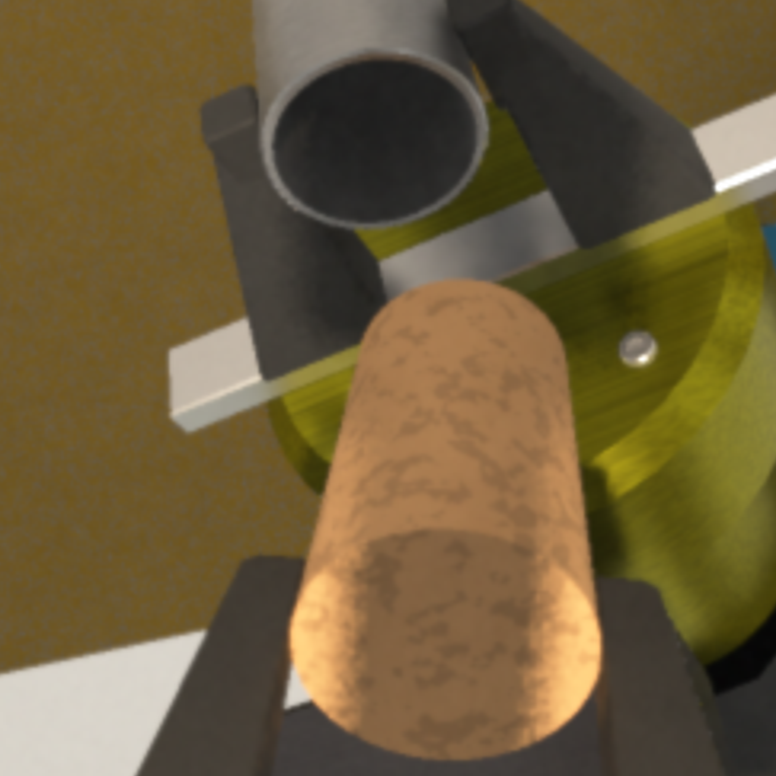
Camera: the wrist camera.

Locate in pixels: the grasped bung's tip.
(462, 368)
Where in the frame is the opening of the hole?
(375, 145)
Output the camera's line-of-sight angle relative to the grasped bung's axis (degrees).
35°
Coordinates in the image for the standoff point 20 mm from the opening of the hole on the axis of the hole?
(395, 260)
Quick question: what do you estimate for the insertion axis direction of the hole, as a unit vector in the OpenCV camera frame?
[-0.15, -0.61, 0.78]
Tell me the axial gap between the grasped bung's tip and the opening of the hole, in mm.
25 mm
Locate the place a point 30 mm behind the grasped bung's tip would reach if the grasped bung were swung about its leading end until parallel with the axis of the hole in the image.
(513, 614)
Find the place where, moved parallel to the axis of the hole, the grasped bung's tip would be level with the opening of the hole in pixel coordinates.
(430, 216)
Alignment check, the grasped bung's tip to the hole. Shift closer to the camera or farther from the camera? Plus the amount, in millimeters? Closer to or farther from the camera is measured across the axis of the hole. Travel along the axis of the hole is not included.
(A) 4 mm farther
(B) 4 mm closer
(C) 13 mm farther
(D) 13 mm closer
D
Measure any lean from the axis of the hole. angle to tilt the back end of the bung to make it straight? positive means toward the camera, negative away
-15°
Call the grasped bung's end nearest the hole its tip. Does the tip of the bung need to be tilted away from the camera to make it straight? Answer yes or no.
no
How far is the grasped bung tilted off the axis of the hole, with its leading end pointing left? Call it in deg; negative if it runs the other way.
-9
